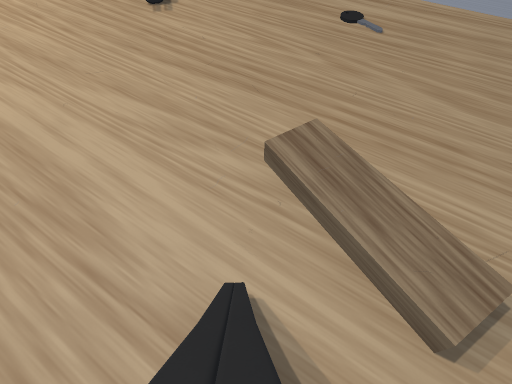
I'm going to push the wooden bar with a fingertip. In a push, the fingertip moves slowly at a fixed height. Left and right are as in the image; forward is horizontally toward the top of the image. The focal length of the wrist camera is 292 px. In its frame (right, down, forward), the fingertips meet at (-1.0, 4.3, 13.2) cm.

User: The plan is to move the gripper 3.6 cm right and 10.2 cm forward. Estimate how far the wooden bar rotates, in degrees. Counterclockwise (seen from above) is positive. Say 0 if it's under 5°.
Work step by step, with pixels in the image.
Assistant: The push goes from (234, 286) to (295, 132).
In the image, it goes mostly up.
The center of mass is at (362, 210).
The push's line passes left of the center of mass.
Pushing up, left of the center of mass, turns it clockwise.
Answer: -19

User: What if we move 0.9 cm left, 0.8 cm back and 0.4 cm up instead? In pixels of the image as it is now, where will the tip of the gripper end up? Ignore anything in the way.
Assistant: (212, 301)
